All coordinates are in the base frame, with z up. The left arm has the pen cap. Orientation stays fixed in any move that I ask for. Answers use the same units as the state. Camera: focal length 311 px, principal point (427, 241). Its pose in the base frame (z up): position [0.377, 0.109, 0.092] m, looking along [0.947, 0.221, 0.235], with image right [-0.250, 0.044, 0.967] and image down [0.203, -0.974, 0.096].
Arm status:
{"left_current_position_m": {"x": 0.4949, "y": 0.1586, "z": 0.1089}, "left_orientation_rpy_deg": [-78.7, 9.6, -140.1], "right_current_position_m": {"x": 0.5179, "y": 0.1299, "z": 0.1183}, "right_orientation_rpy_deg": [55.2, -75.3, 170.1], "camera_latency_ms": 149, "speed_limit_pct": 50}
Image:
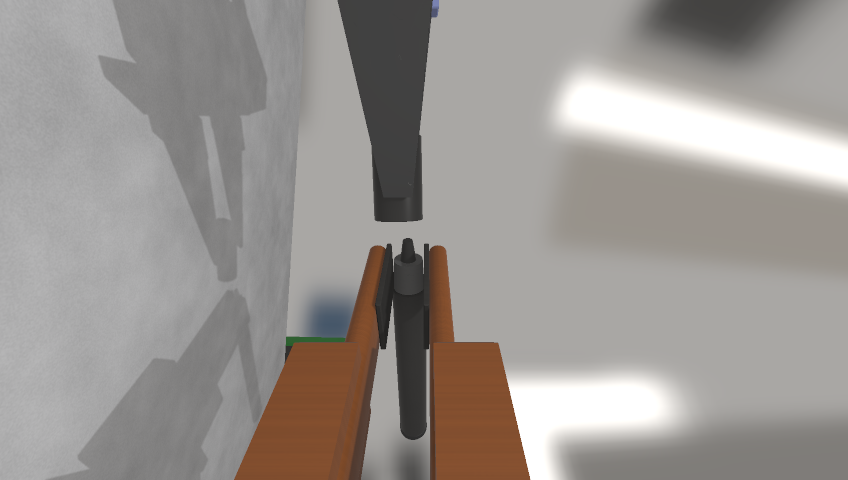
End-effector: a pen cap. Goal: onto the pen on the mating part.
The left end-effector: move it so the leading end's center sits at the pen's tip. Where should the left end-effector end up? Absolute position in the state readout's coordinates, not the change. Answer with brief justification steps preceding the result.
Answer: Now at {"x": 0.4949, "y": 0.1586, "z": 0.1089}
Move by {"x": 0.0098, "y": -0.0059, "z": 0.0059}
x: 0.4949 + 0.0098 = 0.5047
y: 0.1586 - 0.0059 = 0.1527
z: 0.1089 + 0.0059 = 0.1148
Answer: {"x": 0.5047, "y": 0.1527, "z": 0.1148}

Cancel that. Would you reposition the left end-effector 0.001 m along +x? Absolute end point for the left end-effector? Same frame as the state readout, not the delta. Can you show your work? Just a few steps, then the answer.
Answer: Now at {"x": 0.4949, "y": 0.1586, "z": 0.1089}
Move by {"x": 0.0010, "y": 0.0000, "z": 0.0000}
x: 0.4949 + 0.0010 = 0.4959
y: 0.1586 + 0.0000 = 0.1586
z: 0.1089 + 0.0000 = 0.1089
Answer: {"x": 0.4959, "y": 0.1586, "z": 0.1089}

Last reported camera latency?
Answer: 149 ms
